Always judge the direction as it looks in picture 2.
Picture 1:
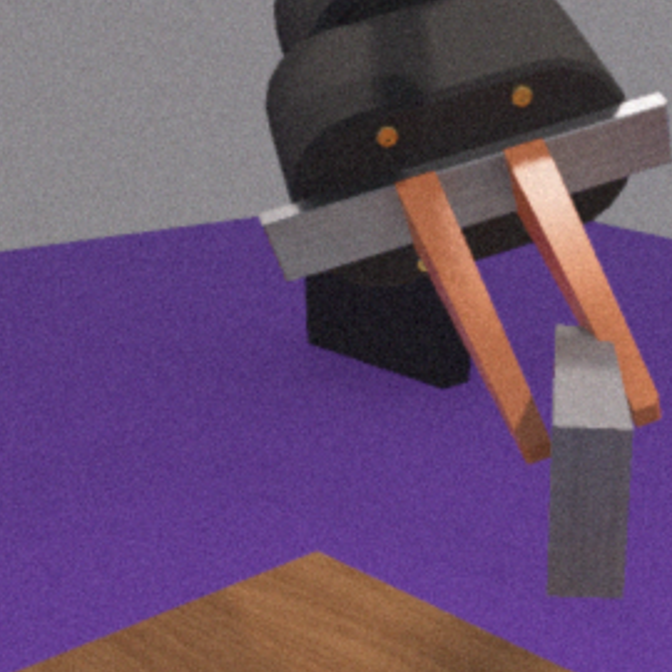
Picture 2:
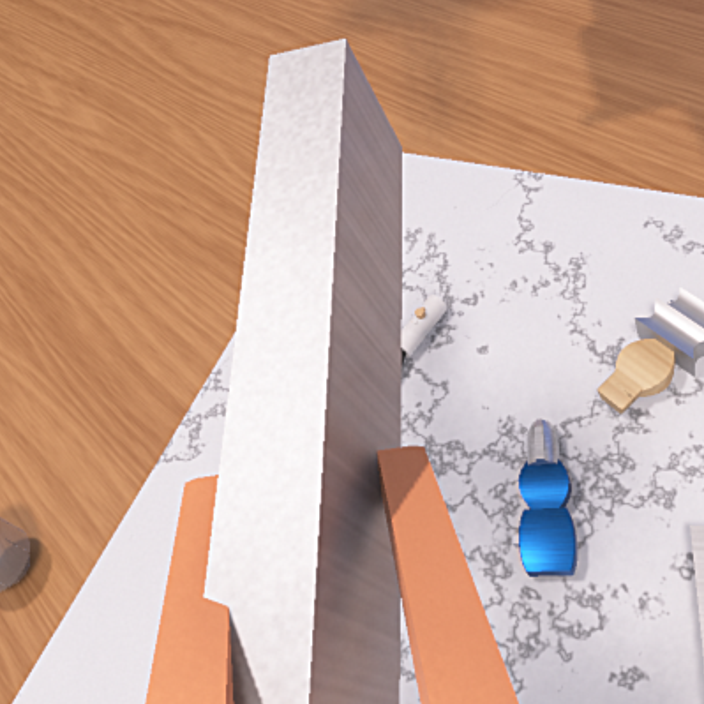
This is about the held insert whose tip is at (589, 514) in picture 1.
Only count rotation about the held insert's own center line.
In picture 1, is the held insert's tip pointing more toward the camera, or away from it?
Toward
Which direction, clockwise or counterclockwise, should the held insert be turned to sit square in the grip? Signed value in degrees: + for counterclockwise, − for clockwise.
-19
